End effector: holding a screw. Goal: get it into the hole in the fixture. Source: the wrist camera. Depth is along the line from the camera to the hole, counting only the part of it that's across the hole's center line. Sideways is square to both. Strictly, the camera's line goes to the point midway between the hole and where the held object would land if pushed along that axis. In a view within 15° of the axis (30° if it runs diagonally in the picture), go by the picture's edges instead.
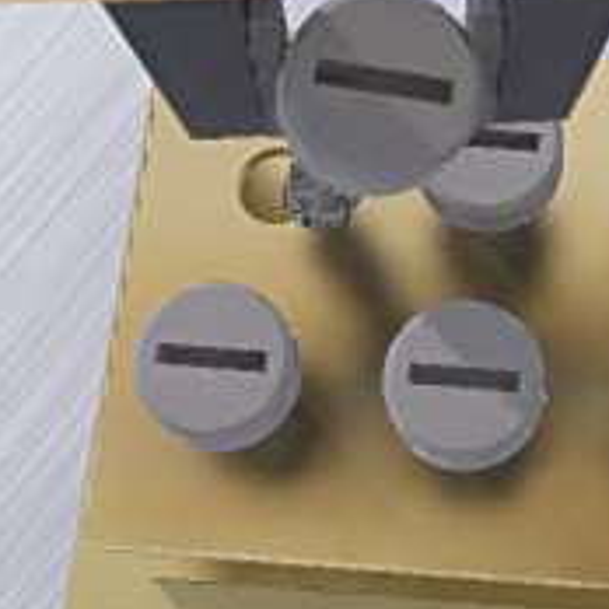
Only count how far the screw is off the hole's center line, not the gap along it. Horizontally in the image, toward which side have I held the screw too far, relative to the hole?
The right.

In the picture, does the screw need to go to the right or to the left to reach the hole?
It needs to go to the left.

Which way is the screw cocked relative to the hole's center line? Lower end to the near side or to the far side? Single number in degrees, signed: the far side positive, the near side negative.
+12

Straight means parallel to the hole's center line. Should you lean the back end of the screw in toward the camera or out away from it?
away

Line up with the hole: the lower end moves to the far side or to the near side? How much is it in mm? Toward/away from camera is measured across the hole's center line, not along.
5.8 mm to the far side
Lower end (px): (319, 194)
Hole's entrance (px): (277, 185)
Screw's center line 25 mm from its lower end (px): (343, 153)
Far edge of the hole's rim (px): (262, 151)
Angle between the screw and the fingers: 14°
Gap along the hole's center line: 9.0 mm
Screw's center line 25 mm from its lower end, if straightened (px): (288, 113)
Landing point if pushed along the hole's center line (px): (328, 218)
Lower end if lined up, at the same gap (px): (265, 160)
